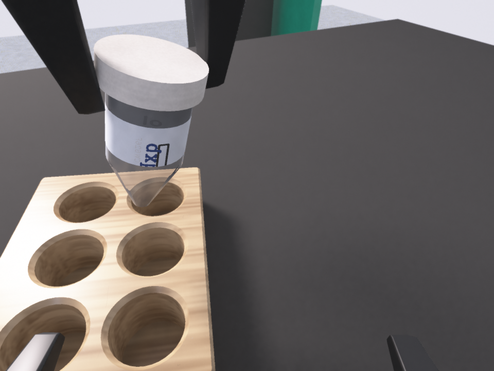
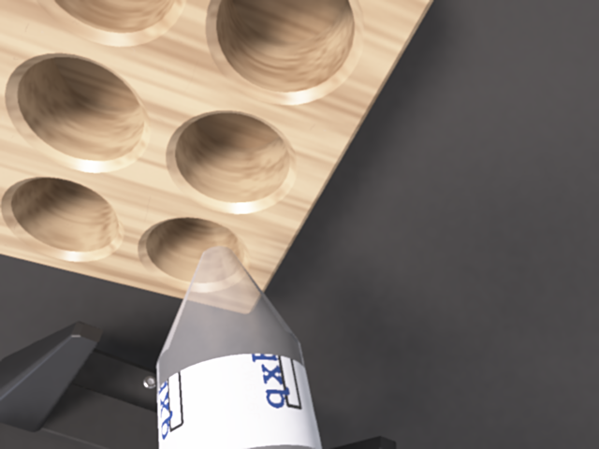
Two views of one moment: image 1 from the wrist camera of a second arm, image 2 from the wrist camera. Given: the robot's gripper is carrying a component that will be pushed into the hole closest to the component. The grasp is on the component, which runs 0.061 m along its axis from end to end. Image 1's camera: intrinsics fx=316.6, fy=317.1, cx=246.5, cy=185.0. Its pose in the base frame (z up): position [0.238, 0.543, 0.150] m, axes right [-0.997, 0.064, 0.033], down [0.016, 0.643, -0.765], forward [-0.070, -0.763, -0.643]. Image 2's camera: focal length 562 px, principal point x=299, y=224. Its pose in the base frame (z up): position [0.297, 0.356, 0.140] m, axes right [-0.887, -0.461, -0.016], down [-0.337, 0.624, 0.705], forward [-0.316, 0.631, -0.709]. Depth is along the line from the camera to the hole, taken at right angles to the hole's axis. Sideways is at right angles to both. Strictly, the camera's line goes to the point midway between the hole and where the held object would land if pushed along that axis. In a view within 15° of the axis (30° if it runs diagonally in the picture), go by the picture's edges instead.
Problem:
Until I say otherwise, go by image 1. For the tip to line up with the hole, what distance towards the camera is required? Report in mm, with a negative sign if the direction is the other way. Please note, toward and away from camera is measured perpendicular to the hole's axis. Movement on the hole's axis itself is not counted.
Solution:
0

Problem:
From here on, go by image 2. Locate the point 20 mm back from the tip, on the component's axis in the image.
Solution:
x=227, y=339

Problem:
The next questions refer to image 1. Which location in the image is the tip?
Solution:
x=141, y=201

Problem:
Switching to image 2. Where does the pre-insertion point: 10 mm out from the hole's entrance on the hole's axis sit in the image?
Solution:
x=227, y=192

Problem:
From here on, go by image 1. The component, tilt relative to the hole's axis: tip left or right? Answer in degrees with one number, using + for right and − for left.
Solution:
-13

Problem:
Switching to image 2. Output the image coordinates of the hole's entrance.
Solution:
x=231, y=166

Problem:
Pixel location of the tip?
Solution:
x=217, y=255

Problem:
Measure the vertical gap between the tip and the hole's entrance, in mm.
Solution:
30

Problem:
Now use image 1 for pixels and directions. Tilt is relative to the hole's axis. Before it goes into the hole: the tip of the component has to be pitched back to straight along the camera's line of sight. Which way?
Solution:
Toward the lens

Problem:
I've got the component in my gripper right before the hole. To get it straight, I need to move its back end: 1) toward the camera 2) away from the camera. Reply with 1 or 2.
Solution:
2

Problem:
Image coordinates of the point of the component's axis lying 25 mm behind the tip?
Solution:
x=146, y=153

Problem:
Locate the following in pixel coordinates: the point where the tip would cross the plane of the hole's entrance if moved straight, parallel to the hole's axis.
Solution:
x=153, y=247

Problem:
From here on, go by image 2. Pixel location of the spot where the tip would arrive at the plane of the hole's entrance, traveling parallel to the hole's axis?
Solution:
x=231, y=166

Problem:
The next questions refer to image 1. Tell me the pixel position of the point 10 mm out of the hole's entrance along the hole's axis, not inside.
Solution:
x=149, y=233

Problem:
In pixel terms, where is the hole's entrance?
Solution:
x=153, y=247
